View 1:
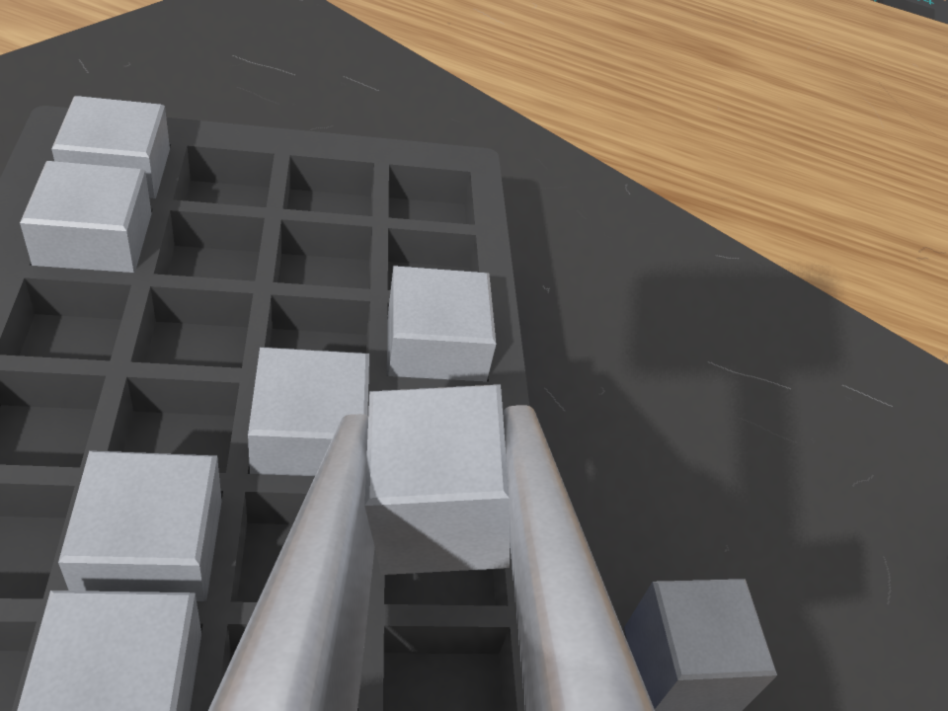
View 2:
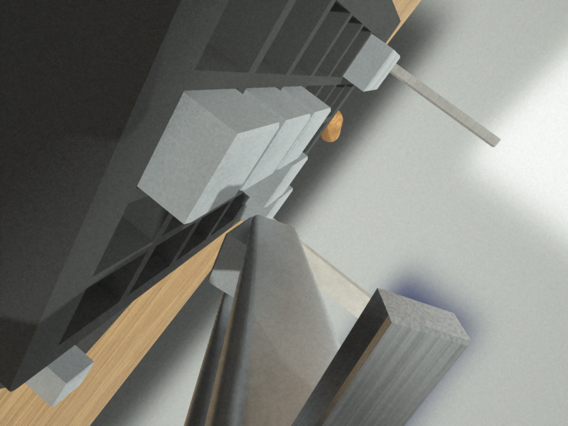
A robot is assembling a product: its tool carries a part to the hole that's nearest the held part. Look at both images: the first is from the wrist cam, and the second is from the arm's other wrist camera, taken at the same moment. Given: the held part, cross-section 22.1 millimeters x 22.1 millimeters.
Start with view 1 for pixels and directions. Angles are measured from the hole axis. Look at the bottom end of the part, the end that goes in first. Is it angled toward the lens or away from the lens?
away

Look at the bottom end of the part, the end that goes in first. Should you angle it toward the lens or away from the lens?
toward

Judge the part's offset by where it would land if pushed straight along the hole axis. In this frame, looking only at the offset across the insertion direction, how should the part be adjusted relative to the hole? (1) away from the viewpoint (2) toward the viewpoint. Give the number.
1

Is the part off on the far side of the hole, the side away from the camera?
No

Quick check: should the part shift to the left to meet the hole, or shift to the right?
It should shift to the right.

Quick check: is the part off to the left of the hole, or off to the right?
It's off to the left.

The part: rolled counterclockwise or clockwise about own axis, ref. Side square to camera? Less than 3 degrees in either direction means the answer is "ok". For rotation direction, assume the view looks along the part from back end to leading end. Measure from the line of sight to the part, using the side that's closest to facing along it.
Clockwise

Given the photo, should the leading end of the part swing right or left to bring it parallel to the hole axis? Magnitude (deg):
10 degrees left

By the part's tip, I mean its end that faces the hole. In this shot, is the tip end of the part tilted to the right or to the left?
It's tilted to the right.

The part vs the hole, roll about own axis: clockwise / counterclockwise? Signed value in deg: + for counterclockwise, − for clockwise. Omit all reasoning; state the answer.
-1

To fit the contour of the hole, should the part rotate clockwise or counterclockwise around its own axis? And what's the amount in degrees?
1 degree counterclockwise
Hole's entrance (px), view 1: [444, 549]
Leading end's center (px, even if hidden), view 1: [444, 517]
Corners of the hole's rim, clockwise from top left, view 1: [385, 496], [499, 500], [508, 606], [384, 604]
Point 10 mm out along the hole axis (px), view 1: [451, 521]
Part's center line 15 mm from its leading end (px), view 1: [439, 472]
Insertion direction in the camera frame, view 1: [-0.16, 0.66, 0.73]
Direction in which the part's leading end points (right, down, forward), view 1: [0.03, 0.65, 0.76]
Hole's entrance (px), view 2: [203, 229]
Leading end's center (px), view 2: [229, 246]
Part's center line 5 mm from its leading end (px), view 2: [240, 253]
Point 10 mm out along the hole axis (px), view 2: [223, 245]
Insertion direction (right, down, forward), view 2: [-0.78, -0.62, 0.09]
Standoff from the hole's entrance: 12.3 mm
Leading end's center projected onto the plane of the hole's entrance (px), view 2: [205, 227]
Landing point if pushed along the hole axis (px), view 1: [436, 551]

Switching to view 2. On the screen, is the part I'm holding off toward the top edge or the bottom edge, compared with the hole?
top

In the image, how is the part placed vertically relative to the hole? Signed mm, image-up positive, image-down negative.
+1.1 mm
